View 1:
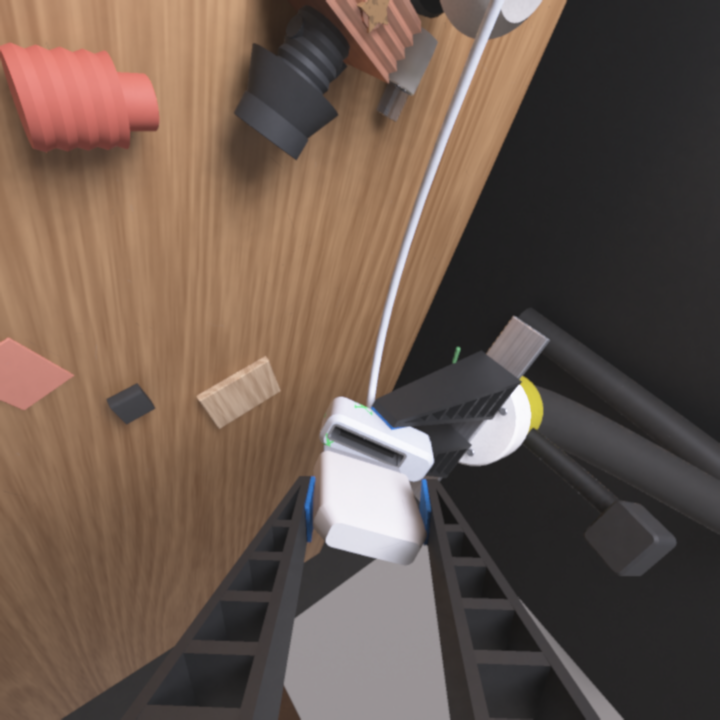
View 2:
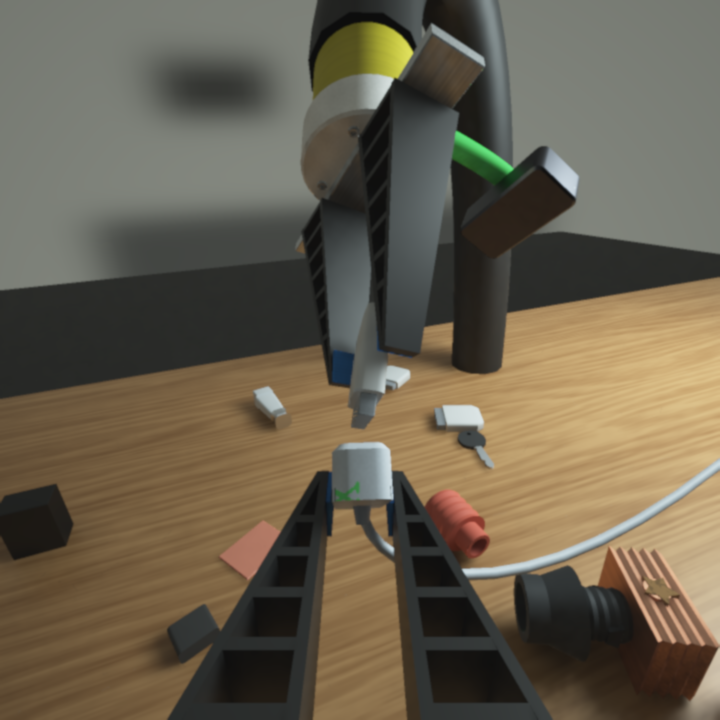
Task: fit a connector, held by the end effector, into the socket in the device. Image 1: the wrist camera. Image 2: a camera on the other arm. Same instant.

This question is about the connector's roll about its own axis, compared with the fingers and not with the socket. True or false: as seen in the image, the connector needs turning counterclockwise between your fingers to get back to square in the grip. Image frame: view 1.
True
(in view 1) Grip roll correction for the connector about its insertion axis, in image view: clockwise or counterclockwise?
counterclockwise
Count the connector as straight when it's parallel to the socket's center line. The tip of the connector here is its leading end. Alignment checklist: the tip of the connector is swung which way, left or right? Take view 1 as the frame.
left
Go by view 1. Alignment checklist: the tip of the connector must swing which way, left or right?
right
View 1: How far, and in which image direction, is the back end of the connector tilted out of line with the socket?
8° to the right
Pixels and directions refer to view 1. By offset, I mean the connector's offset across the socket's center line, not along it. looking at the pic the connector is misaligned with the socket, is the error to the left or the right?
to the left
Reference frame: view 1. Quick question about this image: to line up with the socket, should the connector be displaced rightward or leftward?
It should be displaced rightward.
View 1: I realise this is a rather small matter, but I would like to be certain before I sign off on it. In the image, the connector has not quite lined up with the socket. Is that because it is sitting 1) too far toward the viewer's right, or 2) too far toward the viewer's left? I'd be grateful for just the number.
2
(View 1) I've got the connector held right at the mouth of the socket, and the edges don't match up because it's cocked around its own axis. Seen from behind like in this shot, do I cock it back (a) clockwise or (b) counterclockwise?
a
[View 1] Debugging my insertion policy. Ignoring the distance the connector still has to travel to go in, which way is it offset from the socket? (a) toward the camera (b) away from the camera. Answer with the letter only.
a
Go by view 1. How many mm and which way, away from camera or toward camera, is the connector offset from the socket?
2.5 mm toward the camera.
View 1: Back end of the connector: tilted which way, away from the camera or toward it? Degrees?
Toward the camera, 7°
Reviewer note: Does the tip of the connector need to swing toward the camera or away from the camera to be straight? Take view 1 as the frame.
The tip needs to swing 7° toward the camera.
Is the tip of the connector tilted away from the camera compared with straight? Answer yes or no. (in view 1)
yes
